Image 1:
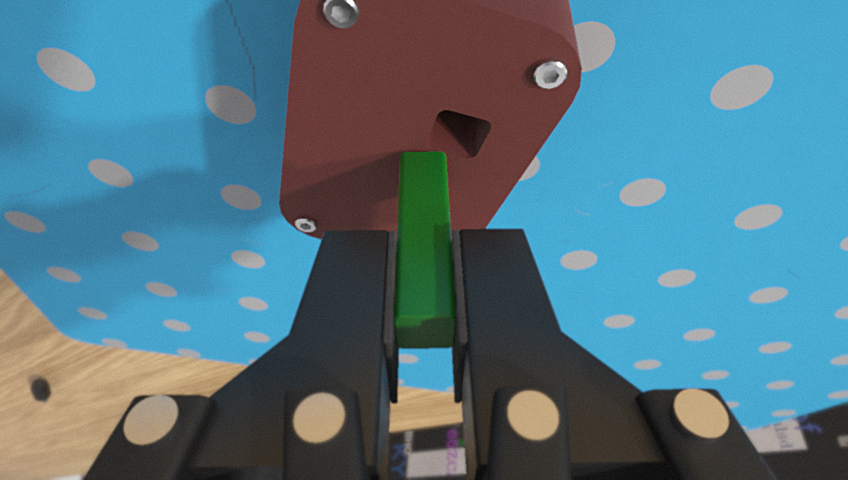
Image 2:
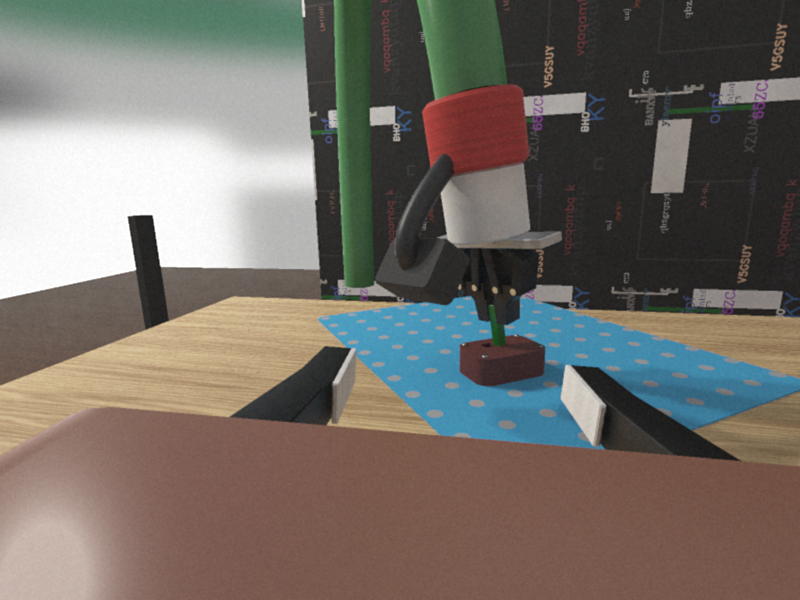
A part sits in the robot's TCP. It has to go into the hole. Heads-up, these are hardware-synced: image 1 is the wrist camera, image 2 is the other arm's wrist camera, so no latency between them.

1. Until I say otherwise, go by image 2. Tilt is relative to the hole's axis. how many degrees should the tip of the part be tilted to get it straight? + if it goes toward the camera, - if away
+4°
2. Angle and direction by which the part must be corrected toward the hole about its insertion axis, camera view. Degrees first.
17° clockwise
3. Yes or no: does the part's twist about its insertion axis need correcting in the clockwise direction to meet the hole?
Yes
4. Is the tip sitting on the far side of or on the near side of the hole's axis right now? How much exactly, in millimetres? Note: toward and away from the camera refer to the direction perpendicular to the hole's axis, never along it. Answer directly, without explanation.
2 mm to the far side
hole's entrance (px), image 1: [458, 135]
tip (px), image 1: [423, 169]
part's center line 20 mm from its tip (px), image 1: [424, 263]
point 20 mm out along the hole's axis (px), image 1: [454, 244]
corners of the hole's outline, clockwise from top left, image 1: [440, 107], [494, 122], [474, 160], [423, 147]
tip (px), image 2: [499, 343]
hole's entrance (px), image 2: [487, 345]
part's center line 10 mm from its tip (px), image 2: [498, 331]
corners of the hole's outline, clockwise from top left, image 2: [479, 344], [489, 342], [495, 346], [486, 347]
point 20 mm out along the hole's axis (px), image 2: [488, 319]
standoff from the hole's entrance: 1 mm
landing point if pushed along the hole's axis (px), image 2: [499, 345]
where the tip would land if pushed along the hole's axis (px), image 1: [423, 165]
